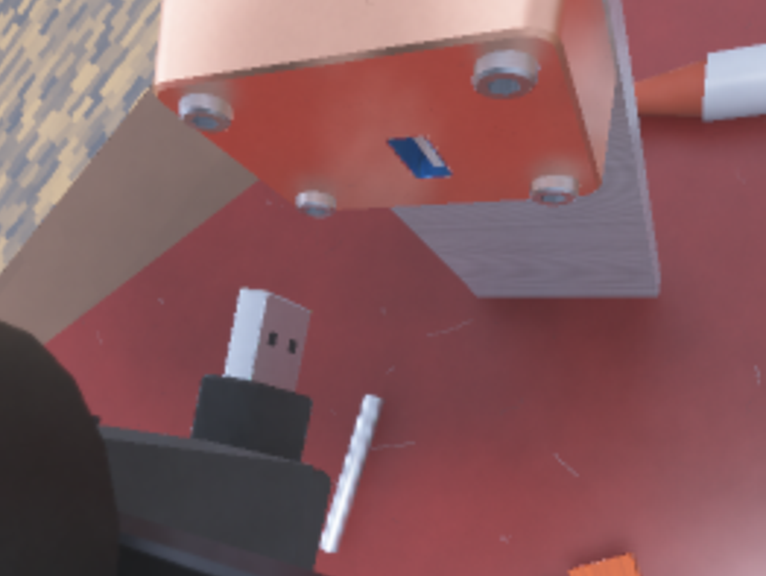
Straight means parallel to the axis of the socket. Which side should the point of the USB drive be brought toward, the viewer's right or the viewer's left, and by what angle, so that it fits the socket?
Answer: The viewer's left, 5°
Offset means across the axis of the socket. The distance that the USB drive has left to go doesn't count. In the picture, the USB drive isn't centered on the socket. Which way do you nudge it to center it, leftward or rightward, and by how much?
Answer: Rightward, 17 mm
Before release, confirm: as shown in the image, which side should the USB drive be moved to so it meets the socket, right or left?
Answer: Right
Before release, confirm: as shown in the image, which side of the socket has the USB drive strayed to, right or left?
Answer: Left
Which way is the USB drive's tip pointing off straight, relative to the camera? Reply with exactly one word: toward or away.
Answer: toward
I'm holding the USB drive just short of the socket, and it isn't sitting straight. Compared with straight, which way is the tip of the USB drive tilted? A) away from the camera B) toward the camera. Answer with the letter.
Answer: B
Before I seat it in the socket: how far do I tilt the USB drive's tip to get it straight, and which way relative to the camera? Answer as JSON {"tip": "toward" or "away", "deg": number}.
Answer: {"tip": "away", "deg": 3}
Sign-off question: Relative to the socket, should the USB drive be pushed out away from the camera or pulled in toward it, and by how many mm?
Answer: In toward the camera, 7 mm
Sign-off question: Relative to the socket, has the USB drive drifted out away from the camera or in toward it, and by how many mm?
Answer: Out away from the camera, 7 mm
